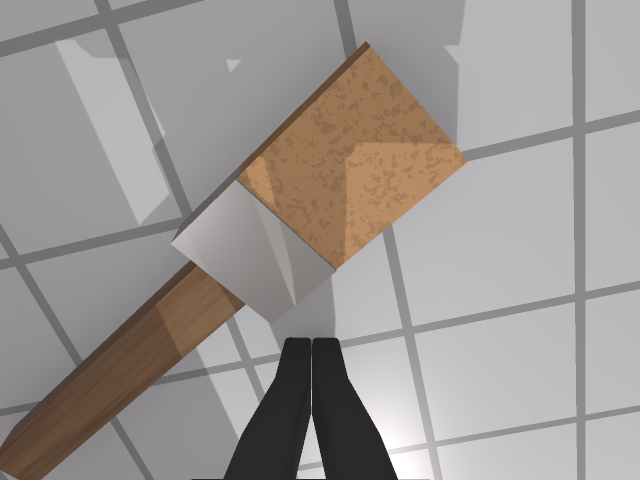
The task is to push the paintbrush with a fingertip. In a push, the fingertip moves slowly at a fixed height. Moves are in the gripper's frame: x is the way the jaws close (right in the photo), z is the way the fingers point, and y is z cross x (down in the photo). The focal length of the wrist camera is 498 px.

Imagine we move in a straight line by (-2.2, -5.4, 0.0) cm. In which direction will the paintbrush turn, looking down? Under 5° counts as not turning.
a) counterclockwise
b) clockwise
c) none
a
